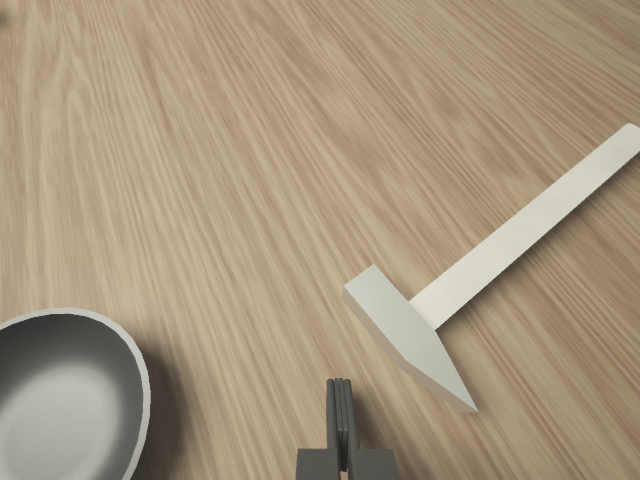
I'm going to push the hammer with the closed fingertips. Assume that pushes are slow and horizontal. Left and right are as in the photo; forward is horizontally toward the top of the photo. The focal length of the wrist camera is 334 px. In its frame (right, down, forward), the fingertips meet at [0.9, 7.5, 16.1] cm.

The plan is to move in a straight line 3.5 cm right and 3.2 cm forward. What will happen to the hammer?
It slides along with almost no turn.
